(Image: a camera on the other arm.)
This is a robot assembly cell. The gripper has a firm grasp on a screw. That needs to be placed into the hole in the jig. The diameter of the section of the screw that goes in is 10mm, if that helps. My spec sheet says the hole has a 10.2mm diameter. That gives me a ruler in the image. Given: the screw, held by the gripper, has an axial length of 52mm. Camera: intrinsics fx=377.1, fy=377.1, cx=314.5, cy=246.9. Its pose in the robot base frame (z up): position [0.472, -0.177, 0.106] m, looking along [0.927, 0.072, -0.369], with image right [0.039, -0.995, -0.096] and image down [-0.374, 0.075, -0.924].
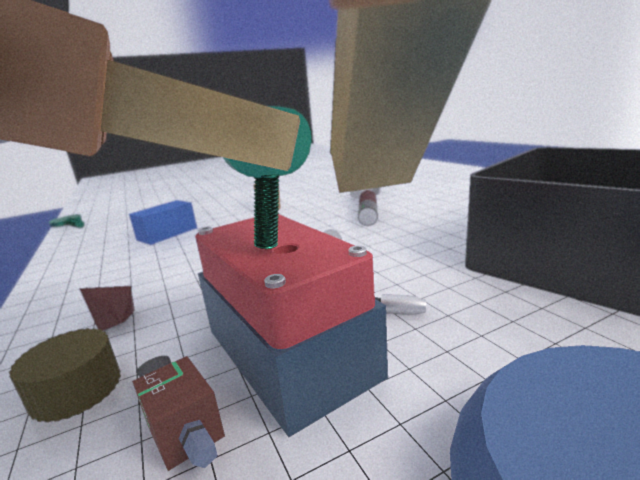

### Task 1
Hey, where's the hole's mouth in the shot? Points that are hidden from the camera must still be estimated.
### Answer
x=285, y=248
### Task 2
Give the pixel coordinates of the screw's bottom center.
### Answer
x=265, y=244
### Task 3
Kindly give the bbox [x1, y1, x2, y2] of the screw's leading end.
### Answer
[253, 240, 277, 249]
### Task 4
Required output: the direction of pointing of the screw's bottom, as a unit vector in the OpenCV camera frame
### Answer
[-0.06, 0.92, 0.39]
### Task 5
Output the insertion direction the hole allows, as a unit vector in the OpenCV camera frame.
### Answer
[0.10, 0.92, 0.37]
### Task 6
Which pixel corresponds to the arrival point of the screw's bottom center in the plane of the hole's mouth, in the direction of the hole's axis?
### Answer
x=267, y=252
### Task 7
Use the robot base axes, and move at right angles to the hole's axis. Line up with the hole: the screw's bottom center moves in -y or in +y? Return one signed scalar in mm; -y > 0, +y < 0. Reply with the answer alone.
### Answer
7.4
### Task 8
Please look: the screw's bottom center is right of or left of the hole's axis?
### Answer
Left
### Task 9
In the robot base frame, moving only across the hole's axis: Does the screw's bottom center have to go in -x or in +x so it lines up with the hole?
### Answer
+x
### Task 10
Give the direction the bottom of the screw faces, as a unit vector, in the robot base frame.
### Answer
[0.01, 0.16, -0.99]
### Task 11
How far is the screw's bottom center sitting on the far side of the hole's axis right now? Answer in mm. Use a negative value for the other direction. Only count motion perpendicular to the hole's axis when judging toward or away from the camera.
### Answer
-1.4
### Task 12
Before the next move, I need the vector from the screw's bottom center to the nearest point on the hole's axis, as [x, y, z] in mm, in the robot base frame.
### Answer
[2.9, -7.4, 0.0]
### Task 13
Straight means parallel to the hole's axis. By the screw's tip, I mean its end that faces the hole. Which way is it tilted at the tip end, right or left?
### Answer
left
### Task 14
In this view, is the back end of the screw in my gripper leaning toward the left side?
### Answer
No
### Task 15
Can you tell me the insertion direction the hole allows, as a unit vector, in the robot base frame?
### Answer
[0.00, 0.00, -1.00]
